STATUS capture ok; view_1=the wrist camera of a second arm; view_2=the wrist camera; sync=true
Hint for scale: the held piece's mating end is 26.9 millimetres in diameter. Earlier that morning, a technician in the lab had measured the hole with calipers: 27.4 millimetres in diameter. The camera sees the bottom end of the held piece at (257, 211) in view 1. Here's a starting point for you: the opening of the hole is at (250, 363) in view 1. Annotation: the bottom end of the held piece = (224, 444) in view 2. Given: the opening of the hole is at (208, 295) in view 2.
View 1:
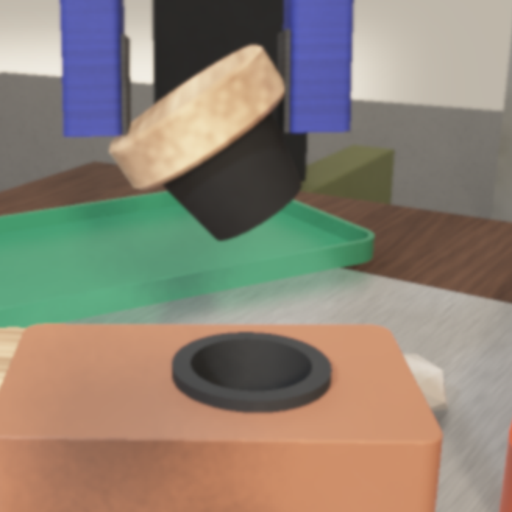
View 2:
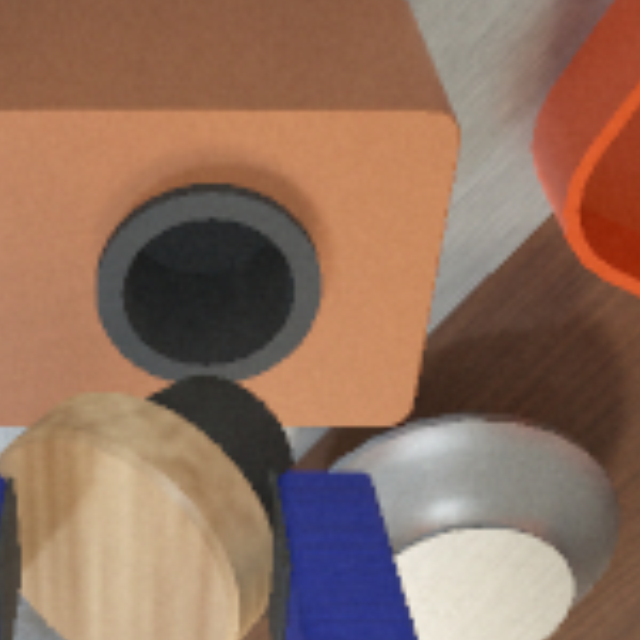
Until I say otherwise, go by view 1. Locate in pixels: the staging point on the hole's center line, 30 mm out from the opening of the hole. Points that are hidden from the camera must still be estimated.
(253, 238)
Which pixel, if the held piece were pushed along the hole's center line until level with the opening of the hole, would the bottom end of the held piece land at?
(254, 364)
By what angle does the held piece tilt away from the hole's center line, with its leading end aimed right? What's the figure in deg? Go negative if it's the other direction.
33
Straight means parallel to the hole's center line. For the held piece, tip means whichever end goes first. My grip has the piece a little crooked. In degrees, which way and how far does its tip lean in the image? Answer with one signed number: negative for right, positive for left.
-33°
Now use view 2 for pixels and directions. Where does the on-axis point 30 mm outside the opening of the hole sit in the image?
(216, 411)
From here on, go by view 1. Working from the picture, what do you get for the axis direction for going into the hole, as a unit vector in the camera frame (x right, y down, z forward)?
[0.04, 0.94, 0.33]
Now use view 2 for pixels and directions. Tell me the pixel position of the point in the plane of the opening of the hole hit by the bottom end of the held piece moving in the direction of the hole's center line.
(213, 299)
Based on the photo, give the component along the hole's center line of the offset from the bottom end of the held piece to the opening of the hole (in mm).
36.4 mm
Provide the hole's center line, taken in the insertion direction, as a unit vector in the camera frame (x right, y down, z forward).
[0.00, -0.67, 0.74]
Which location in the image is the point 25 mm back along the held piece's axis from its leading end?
(124, 544)
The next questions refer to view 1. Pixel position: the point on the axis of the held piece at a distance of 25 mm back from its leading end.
(193, 114)
